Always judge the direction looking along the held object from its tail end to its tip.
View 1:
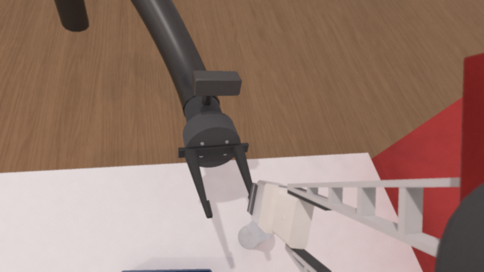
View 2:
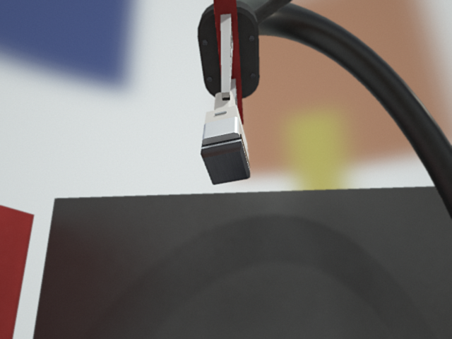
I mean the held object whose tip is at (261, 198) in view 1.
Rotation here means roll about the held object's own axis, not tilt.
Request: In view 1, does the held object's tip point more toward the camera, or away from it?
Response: away
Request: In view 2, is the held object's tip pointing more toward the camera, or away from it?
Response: toward
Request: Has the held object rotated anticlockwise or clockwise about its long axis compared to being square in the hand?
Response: clockwise
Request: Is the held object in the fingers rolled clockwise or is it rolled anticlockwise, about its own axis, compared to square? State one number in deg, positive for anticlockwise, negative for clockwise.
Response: -9.7
